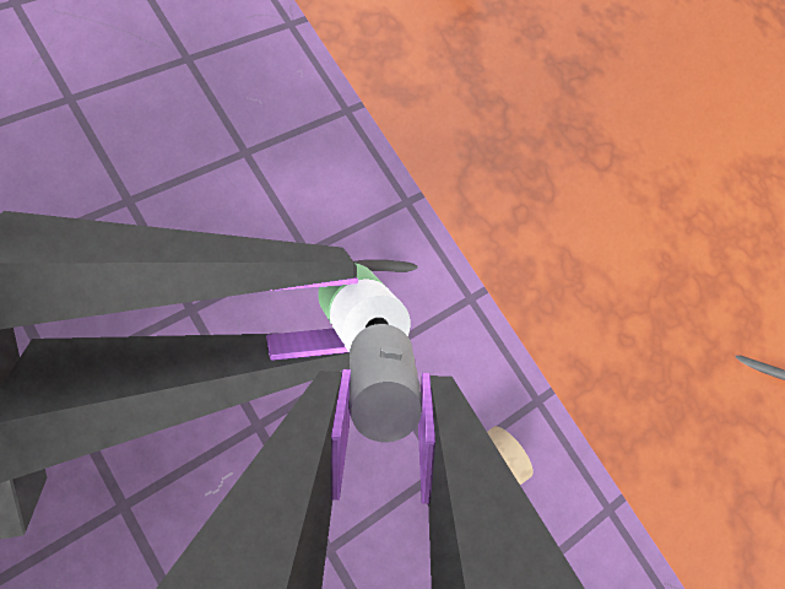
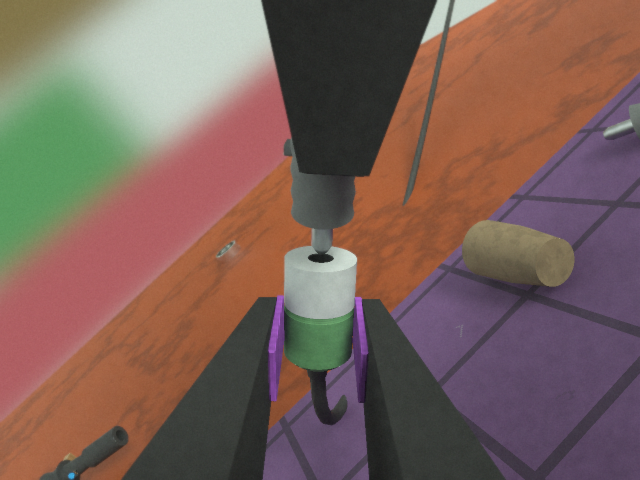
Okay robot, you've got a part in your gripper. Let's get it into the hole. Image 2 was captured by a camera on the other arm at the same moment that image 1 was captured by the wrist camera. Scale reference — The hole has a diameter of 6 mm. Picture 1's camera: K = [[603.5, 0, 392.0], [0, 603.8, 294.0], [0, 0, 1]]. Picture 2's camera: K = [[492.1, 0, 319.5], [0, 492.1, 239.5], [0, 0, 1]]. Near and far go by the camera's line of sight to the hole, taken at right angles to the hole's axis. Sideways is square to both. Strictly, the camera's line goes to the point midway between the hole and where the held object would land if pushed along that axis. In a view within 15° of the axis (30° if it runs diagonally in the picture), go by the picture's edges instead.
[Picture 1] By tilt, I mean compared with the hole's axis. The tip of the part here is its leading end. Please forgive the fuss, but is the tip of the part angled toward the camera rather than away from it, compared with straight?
No

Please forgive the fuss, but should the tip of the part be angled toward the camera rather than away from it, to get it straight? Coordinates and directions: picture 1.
Yes

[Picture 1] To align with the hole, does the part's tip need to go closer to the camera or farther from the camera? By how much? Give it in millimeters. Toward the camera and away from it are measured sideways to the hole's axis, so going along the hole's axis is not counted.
0.1 mm closer

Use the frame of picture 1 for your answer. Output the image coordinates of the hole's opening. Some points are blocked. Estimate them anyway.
(376, 328)

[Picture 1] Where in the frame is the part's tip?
(379, 332)

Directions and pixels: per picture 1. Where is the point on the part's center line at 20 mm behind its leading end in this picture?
(382, 371)

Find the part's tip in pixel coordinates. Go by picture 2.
(321, 249)

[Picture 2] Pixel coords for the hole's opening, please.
(320, 257)

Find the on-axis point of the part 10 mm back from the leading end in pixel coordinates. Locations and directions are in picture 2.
(322, 215)

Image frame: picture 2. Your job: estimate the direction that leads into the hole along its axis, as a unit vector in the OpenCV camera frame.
[-0.03, 0.94, 0.33]

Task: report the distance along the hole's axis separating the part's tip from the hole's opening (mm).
2.2

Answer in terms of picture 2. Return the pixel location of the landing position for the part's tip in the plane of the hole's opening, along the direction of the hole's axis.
(321, 258)

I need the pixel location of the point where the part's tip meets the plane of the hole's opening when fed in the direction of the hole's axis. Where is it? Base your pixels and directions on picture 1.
(376, 329)

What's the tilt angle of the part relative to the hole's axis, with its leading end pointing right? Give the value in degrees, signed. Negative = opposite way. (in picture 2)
0
